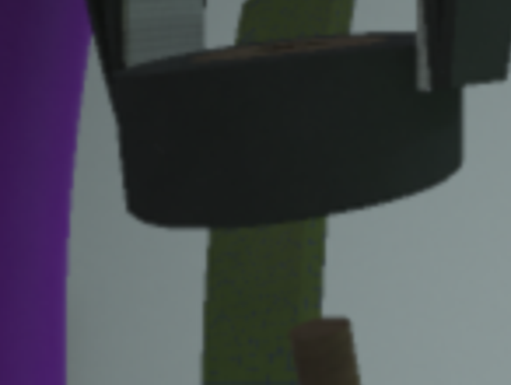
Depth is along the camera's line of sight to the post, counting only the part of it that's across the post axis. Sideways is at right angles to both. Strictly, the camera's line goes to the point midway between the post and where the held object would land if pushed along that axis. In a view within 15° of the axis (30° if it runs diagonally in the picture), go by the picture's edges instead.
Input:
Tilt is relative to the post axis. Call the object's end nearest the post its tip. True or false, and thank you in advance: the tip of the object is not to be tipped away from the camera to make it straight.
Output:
True
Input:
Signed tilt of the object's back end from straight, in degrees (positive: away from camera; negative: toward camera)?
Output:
-6°
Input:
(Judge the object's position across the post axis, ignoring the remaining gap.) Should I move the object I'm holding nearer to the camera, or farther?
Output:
I should move it nearer.
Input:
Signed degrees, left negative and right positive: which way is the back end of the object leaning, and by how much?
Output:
+2°
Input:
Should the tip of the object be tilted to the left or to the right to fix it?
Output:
The tip should be tilted to the right.
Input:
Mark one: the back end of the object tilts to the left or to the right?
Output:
right
